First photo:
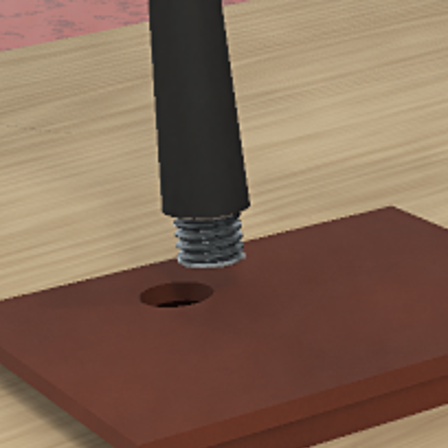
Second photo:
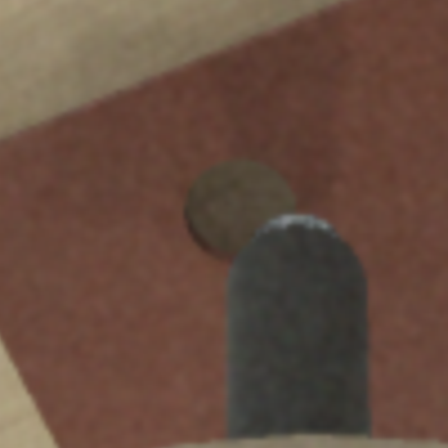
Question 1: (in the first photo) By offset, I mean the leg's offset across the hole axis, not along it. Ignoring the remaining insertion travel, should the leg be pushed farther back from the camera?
Yes.

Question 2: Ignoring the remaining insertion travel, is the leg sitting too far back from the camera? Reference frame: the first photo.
No.

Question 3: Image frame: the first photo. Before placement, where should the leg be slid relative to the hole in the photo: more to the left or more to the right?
It should be slid more to the left.

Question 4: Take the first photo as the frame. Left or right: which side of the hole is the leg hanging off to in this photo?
right

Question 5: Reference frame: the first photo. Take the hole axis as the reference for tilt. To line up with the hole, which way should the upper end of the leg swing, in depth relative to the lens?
Toward the lens
